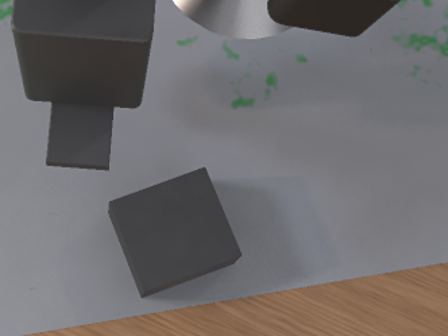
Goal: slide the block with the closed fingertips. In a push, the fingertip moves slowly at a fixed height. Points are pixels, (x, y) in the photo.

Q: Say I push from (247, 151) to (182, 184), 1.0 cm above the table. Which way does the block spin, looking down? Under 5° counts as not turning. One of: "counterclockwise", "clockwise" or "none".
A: counterclockwise

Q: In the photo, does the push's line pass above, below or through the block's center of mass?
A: Above it

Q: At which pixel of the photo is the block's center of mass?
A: (172, 233)

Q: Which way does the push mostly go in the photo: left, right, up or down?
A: left
